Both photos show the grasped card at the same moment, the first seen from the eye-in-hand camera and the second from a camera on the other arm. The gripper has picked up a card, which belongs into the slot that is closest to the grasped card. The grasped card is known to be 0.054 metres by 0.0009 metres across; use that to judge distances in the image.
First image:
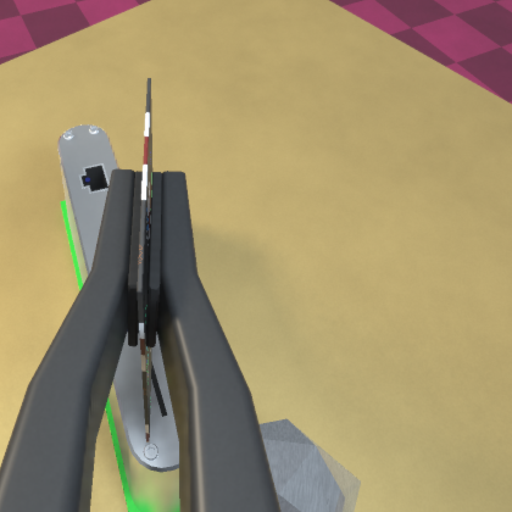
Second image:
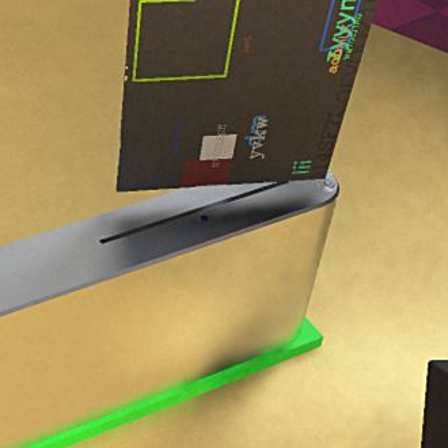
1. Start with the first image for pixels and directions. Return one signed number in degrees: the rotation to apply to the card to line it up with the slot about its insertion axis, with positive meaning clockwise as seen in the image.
-18
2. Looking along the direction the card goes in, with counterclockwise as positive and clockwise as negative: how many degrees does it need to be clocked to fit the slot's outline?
18°
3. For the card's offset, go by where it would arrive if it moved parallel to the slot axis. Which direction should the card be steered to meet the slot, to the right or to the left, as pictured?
It should be steered to the left.
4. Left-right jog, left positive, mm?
4 mm
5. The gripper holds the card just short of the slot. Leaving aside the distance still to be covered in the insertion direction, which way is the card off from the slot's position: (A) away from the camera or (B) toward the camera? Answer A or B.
B
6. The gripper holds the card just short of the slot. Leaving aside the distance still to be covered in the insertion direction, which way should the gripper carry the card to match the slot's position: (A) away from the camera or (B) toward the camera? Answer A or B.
A
